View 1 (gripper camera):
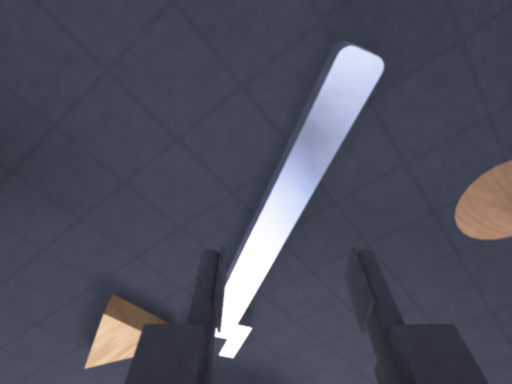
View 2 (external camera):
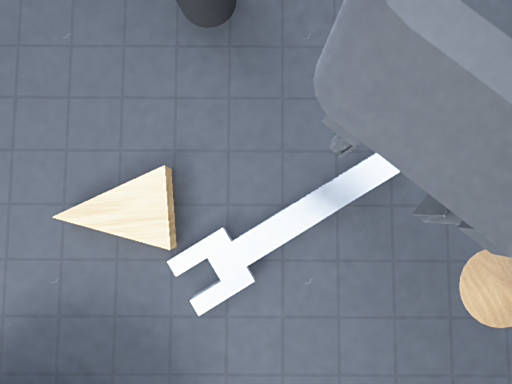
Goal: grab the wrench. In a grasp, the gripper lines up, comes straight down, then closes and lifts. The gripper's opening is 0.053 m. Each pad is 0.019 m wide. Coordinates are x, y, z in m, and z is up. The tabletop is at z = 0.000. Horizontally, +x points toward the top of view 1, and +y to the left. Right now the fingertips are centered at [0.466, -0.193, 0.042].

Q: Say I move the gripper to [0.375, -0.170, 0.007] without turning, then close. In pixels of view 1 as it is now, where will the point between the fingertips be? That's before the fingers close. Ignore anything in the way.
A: [242, 312]

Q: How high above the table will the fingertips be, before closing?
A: 0.007 m

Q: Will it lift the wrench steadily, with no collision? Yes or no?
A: No

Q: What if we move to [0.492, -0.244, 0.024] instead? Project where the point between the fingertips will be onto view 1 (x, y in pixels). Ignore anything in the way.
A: [403, 188]

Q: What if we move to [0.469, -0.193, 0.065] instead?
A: [292, 303]

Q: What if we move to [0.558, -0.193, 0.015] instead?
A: [296, 10]

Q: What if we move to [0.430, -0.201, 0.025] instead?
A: [294, 282]
